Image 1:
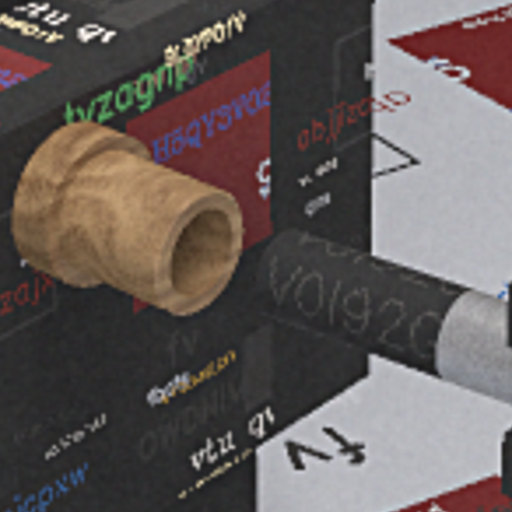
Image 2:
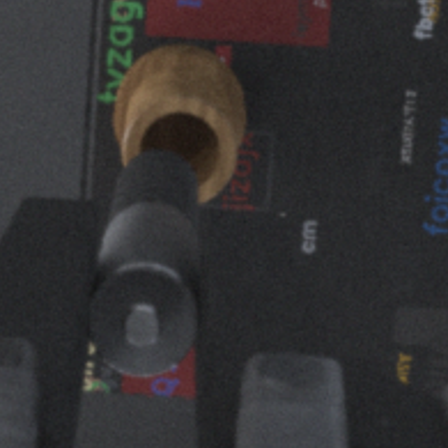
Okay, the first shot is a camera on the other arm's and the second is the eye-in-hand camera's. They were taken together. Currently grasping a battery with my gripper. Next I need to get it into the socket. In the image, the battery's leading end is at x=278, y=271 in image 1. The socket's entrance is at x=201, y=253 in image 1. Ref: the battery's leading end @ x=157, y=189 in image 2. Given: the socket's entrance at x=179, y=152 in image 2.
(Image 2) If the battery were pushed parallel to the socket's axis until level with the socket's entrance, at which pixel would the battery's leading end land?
x=159, y=158
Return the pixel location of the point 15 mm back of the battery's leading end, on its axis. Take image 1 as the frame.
x=391, y=311
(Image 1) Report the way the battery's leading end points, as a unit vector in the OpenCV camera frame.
[-0.68, -0.22, 0.70]
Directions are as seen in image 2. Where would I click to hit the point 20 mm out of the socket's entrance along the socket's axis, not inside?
x=179, y=203
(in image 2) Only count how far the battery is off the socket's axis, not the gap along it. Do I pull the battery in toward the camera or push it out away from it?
Pull it in toward the camera, 1.0 mm.
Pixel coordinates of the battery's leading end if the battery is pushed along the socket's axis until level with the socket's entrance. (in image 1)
x=195, y=236
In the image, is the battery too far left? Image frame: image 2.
Yes
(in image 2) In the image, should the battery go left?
No
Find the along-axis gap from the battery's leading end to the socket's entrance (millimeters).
12.5
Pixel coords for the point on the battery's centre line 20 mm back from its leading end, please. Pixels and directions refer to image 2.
x=152, y=238
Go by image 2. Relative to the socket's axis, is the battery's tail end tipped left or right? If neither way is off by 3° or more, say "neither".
neither
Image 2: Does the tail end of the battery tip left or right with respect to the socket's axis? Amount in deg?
1° left
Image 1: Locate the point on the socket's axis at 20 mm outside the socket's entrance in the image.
x=336, y=311
